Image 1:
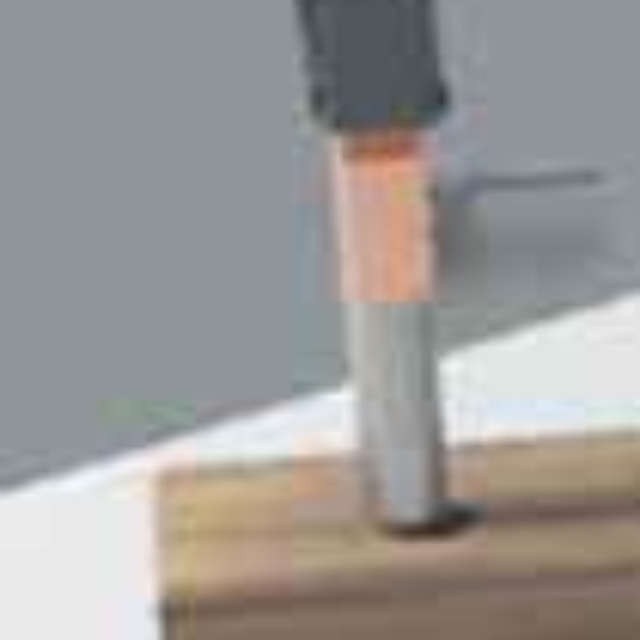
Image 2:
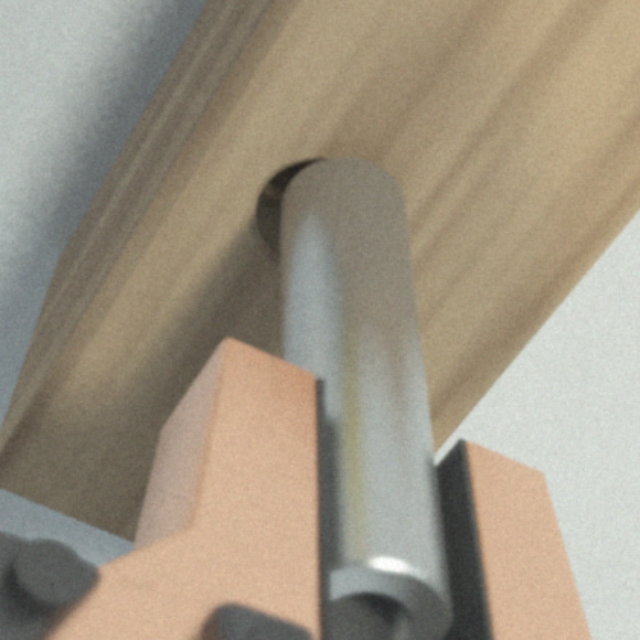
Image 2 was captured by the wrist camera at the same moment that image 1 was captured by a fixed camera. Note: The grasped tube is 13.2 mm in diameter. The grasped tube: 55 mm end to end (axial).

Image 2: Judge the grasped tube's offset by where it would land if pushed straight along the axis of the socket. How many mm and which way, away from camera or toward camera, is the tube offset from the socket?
2.7 mm toward the camera.

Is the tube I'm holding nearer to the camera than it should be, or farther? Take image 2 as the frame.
It's nearer than it should be.

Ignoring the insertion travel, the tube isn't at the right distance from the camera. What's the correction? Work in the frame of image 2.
Move it farther from the camera.

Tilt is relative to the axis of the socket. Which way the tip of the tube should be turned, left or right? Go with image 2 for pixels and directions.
It should be turned to the right.

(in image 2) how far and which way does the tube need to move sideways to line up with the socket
2.4 mm left
